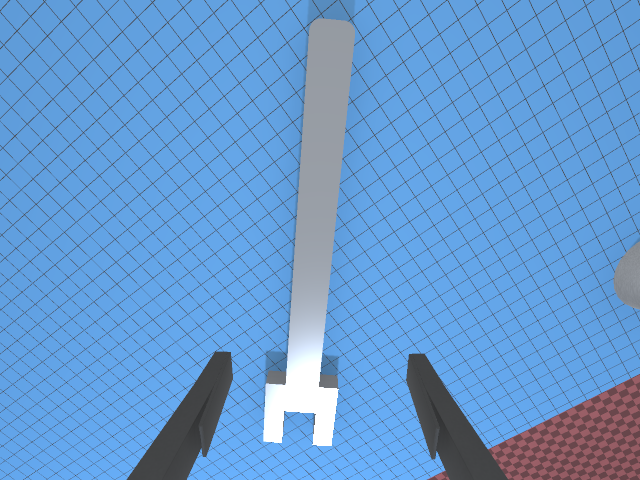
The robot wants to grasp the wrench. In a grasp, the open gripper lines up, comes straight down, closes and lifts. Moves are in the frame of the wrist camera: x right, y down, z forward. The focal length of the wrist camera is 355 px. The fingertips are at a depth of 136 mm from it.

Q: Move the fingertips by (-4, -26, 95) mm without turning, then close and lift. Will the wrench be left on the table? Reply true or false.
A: true
